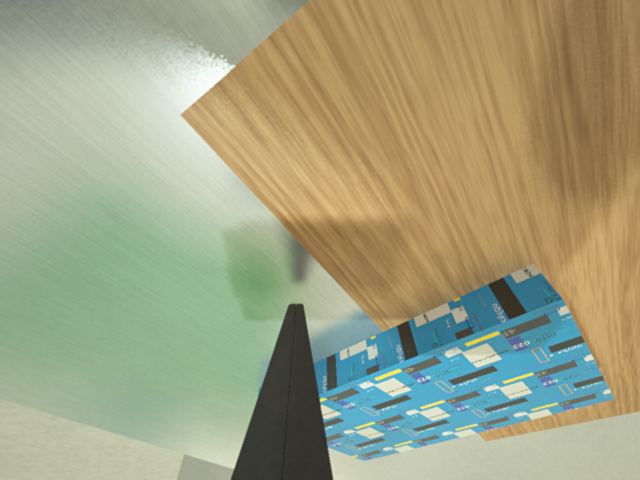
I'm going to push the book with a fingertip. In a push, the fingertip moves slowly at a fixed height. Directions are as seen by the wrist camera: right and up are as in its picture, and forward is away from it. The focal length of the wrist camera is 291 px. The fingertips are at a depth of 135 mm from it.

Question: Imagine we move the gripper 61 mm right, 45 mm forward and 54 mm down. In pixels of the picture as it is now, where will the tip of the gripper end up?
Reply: (400, 380)

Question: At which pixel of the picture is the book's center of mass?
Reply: (422, 393)

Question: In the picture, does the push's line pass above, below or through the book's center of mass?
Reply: Through it

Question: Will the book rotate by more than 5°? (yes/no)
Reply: no
